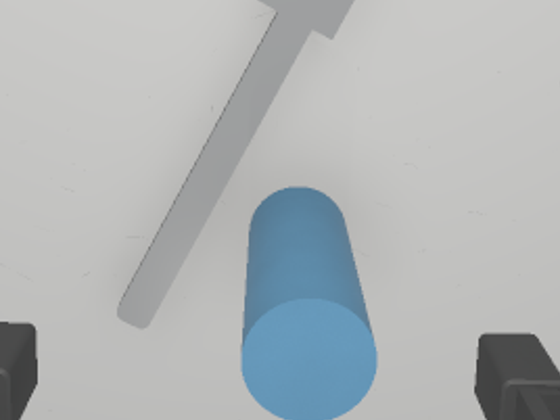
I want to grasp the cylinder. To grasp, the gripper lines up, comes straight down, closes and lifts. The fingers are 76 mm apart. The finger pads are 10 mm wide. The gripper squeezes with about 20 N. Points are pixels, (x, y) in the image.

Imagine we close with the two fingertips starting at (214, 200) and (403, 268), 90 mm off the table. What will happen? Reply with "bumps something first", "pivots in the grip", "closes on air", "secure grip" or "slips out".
closes on air
